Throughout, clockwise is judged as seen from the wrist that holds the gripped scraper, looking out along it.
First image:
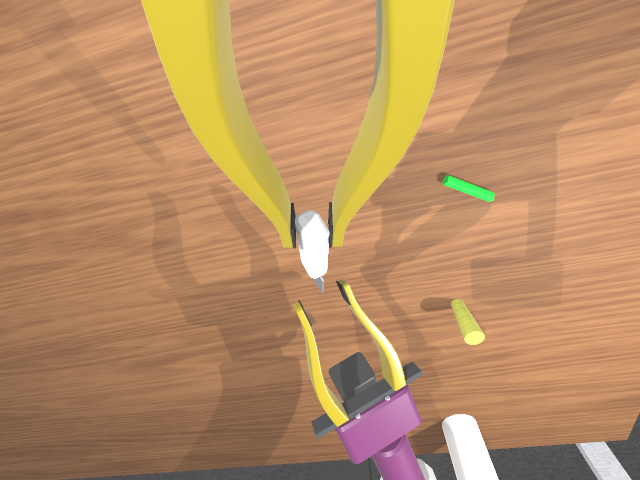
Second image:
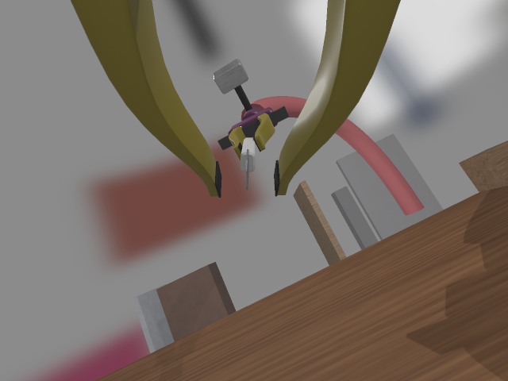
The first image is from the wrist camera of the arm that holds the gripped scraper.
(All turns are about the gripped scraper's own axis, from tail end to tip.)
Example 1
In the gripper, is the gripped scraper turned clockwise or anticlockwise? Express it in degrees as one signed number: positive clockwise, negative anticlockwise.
-27
